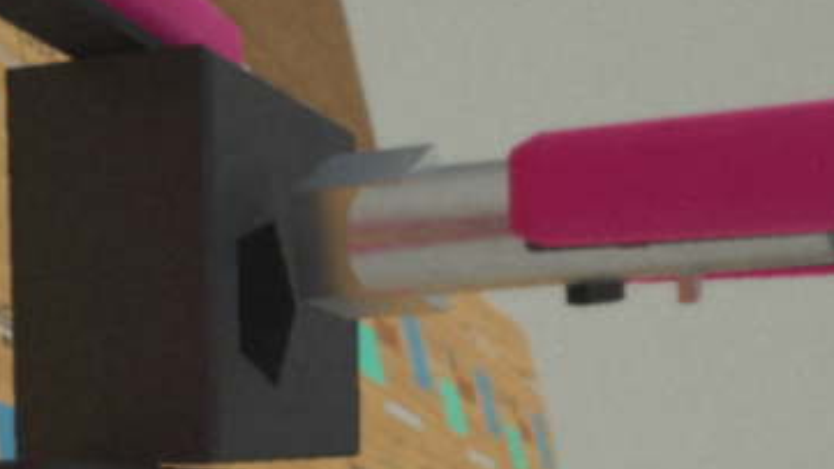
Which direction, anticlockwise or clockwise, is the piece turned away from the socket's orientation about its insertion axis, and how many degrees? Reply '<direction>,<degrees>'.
anticlockwise,11
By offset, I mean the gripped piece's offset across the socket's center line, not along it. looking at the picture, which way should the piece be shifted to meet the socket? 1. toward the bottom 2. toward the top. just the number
1
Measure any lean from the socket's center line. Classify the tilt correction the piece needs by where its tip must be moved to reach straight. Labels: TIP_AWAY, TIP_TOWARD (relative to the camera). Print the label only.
TIP_TOWARD
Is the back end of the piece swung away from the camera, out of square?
No
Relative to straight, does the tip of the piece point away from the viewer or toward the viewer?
away
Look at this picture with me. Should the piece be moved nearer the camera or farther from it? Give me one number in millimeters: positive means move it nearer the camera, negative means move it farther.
+3.4 mm
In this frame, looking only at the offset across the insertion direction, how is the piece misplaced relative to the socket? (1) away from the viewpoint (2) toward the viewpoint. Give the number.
1
